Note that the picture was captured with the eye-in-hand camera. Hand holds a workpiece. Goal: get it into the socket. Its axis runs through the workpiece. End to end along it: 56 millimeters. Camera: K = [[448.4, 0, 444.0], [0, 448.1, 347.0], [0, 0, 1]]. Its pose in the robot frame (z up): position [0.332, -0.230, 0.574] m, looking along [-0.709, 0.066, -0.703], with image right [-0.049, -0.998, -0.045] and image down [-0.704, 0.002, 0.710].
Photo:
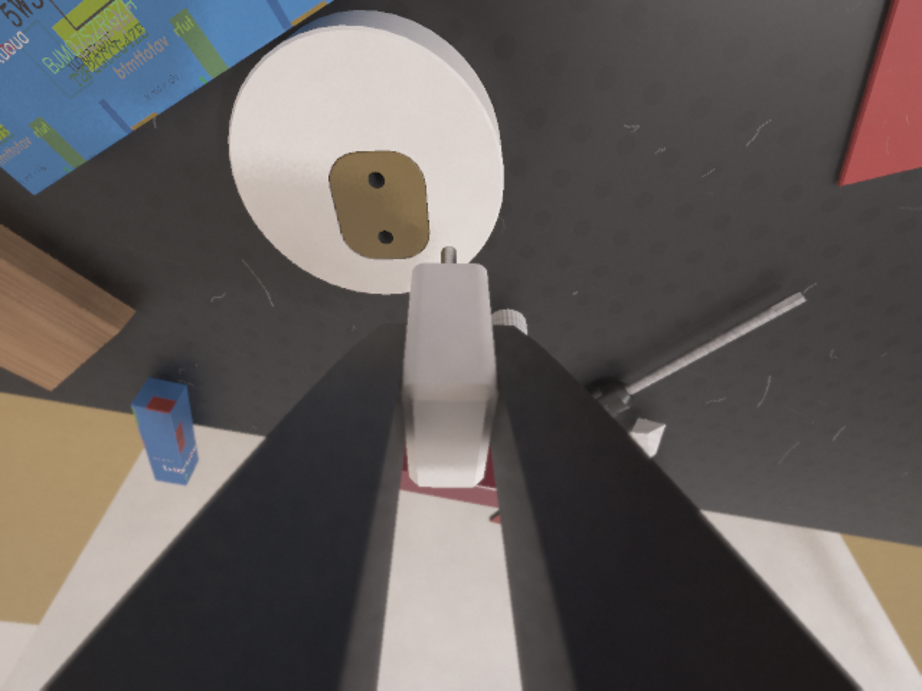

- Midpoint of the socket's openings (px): (381, 210)
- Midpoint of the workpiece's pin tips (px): (448, 278)
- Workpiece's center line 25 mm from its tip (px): (447, 341)
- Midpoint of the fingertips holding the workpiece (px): (448, 351)
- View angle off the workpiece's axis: 39.3°
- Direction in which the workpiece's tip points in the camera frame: [0.01, -0.74, 0.67]
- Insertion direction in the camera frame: [0.04, -0.71, 0.70]
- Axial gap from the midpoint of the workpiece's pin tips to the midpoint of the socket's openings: 19.2 mm
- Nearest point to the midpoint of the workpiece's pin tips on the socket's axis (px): (371, 244)
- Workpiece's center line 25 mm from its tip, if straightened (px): (444, 338)
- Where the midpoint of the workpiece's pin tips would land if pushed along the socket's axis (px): (450, 242)

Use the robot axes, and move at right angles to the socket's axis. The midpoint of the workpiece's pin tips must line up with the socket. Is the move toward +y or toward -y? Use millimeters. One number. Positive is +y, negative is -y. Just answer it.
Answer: 20.8

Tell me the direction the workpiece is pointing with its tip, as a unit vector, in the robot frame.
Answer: [0.05, 0.04, -1.00]

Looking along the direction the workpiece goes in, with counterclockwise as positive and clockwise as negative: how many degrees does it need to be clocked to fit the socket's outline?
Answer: 3.8°

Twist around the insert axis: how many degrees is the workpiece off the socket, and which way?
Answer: 3.8°, clockwise

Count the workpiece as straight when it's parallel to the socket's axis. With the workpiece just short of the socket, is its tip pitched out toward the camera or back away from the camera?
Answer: Out toward the camera

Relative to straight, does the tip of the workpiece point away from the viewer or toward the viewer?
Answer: toward

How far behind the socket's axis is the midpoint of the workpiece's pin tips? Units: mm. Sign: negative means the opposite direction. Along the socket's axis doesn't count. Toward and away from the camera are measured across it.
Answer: 6.5

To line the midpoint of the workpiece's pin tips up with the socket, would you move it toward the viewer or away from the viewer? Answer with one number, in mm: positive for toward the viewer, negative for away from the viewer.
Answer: 6.5

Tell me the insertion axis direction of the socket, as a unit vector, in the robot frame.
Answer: [0.00, 0.00, -1.00]

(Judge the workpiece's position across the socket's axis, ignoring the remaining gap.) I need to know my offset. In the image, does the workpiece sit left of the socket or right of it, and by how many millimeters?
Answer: Right of it, 23.0 mm

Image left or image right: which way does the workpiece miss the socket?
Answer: Image right
